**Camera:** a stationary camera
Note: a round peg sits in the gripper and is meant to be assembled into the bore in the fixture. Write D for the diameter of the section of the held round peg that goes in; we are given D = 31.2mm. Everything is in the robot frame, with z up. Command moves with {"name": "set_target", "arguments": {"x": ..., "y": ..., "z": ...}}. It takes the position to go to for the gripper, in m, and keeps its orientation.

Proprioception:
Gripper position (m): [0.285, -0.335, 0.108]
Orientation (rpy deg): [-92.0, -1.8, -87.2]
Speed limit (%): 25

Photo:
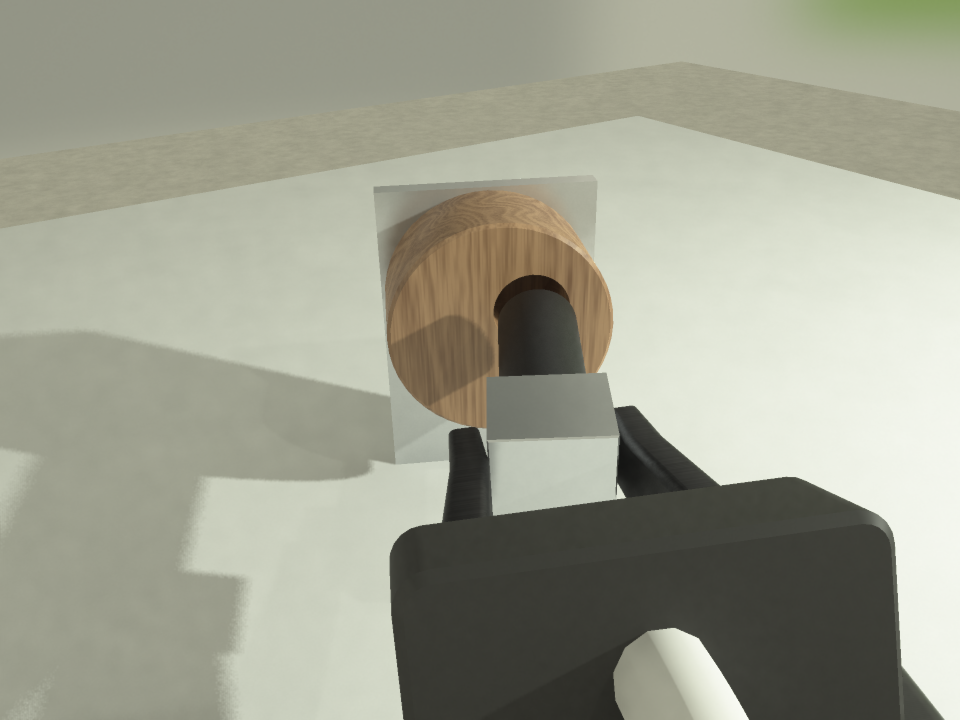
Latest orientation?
[-92.0, -1.8, -87.2]
